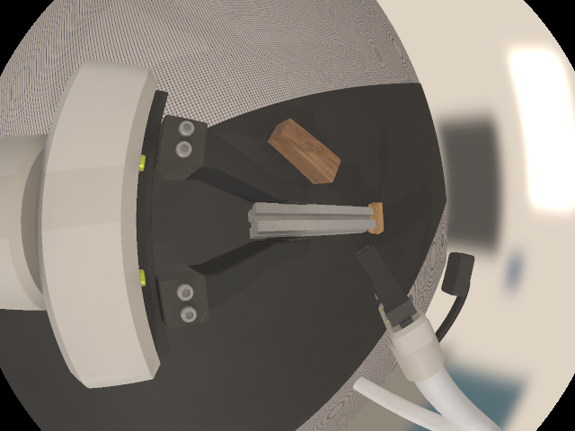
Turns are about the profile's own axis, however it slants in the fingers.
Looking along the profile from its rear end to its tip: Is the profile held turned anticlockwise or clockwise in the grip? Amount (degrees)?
anticlockwise, 17°
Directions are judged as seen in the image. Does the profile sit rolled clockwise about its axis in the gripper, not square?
no
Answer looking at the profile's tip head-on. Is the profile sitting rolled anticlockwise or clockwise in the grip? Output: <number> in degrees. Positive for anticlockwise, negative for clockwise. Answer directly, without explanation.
-17
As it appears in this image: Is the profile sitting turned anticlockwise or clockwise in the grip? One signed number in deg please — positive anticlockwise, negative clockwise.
17
